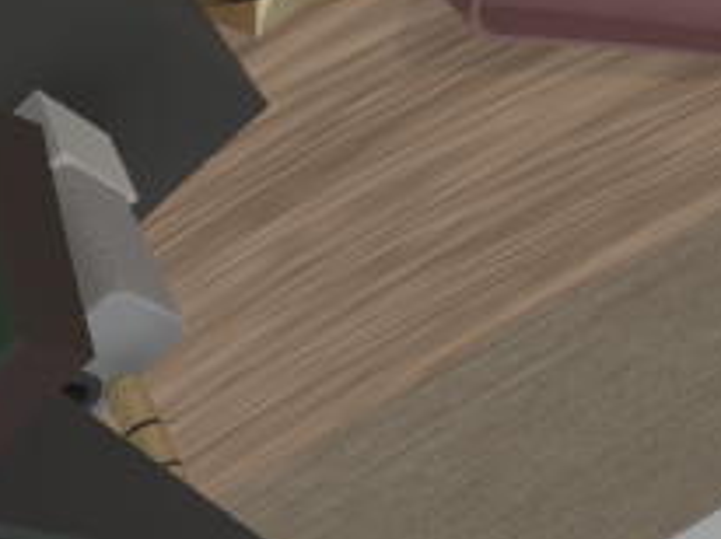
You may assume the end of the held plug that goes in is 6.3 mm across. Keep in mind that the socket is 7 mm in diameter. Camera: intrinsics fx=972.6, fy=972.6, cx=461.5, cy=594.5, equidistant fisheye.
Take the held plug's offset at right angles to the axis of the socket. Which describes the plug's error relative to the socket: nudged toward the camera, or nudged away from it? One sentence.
It's nudged toward the camera.
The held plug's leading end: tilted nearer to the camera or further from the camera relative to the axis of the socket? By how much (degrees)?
nearer, 11 degrees
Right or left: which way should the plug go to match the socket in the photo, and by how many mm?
Left, 8.5 mm
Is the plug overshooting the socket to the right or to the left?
right
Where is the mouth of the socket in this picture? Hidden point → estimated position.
[68, 397]
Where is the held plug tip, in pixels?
[120, 382]
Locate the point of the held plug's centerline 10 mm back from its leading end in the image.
[145, 435]
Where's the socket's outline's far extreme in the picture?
[73, 409]
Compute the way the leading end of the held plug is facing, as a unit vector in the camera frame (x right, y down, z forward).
[-0.48, -0.87, 0.10]
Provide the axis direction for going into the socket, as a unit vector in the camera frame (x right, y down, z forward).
[-0.48, -0.83, 0.29]
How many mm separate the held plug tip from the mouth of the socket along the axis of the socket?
3.6 mm
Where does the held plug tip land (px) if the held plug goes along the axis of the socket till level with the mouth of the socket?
[113, 365]
